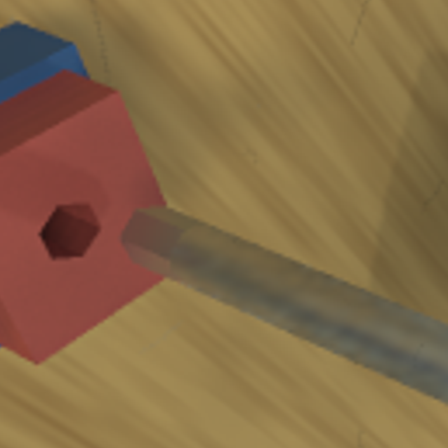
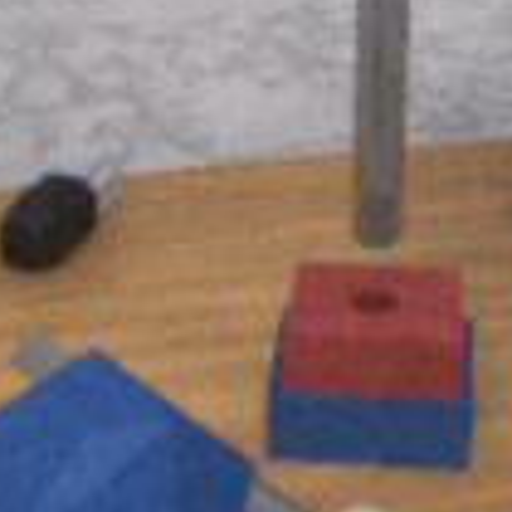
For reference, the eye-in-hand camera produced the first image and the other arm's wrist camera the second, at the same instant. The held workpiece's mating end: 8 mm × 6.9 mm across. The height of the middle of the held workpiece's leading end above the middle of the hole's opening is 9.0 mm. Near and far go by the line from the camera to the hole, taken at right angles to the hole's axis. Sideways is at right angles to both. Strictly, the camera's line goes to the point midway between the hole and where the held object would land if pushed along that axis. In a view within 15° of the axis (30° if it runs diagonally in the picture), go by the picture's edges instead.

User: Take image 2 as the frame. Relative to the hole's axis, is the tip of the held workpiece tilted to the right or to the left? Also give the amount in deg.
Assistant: Right, 1 degree
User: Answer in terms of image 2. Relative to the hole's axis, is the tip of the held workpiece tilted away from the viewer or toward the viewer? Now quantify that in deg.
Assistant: 0 degrees
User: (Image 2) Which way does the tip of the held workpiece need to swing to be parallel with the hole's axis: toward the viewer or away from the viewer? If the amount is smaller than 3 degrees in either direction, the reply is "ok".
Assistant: ok
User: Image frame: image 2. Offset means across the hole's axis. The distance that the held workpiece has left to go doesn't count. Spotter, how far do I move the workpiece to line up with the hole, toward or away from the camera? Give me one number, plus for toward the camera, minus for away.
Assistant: +4 mm
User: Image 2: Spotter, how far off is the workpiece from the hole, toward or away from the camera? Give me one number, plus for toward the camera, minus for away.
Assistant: -4 mm
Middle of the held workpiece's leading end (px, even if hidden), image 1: [145, 232]
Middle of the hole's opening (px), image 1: [70, 231]
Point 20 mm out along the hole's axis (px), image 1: [176, 281]
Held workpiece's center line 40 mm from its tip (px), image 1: [375, 332]
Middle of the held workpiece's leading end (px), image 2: [376, 240]
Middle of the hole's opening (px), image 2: [374, 302]
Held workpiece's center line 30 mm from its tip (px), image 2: [381, 66]
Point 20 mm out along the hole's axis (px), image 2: [380, 190]
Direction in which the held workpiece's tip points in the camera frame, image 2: [-0.02, 0.79, 0.61]
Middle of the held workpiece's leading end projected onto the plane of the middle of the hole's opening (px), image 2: [374, 289]
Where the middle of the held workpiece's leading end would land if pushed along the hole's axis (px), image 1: [99, 211]
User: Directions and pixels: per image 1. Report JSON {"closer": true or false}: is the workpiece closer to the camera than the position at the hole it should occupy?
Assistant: {"closer": false}
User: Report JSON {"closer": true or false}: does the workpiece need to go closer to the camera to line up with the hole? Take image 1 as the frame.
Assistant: {"closer": true}
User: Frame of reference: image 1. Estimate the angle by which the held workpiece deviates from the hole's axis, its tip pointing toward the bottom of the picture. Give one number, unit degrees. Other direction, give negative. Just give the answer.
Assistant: 1
